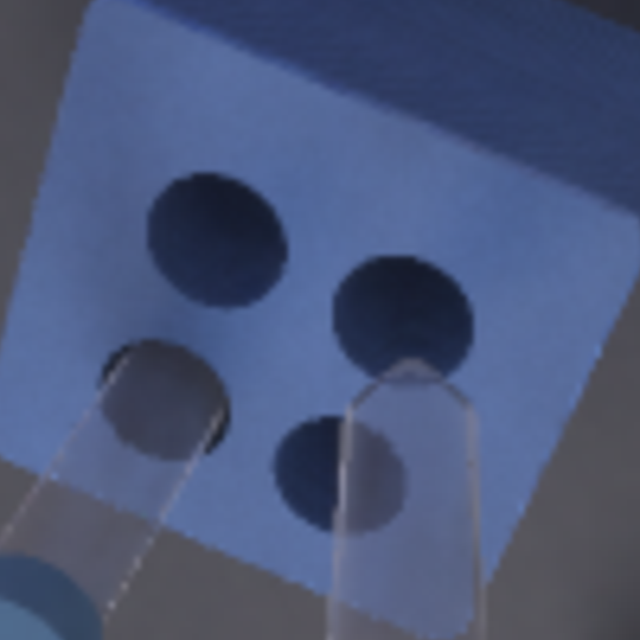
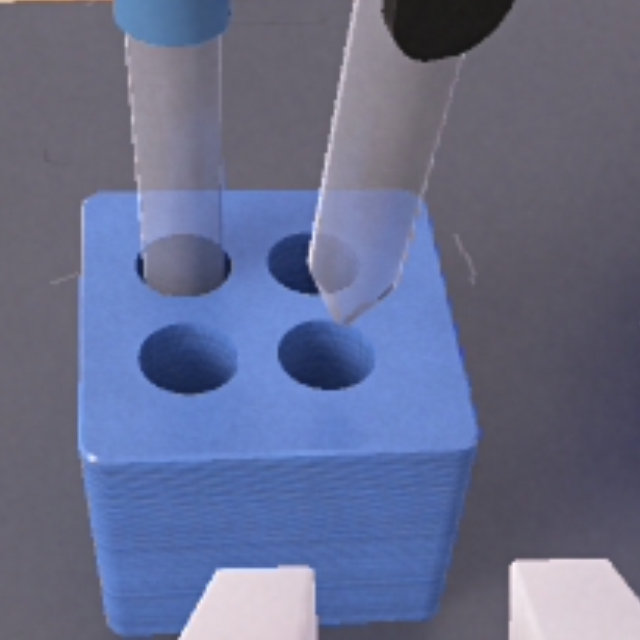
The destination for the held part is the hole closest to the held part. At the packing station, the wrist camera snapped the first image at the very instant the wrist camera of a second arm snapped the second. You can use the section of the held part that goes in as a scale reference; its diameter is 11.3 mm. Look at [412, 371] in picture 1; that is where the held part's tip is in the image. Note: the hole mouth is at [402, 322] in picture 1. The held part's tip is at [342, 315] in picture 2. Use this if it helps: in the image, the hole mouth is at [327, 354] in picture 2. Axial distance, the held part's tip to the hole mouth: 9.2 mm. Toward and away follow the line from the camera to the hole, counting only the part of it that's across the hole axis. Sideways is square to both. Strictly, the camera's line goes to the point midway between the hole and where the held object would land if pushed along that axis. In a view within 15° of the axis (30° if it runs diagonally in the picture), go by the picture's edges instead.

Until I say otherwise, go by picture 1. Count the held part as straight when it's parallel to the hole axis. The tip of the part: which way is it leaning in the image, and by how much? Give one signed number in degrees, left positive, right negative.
11°
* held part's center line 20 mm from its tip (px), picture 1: [409, 495]
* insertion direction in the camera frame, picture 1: [0.22, -0.58, 0.79]
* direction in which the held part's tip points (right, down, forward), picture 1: [0.02, -0.60, 0.80]
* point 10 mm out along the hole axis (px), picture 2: [331, 297]
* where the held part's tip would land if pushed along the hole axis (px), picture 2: [337, 367]
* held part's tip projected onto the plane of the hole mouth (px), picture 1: [433, 323]
